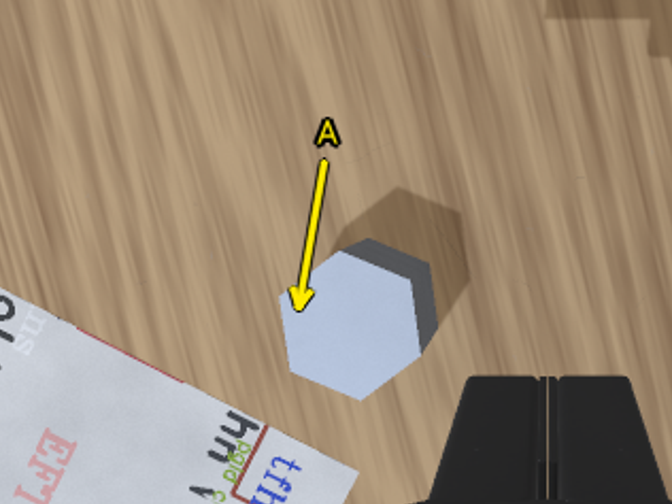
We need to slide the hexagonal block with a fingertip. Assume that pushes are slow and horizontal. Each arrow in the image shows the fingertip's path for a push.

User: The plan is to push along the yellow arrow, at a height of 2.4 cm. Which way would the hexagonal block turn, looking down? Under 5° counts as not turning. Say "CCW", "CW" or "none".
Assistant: CCW
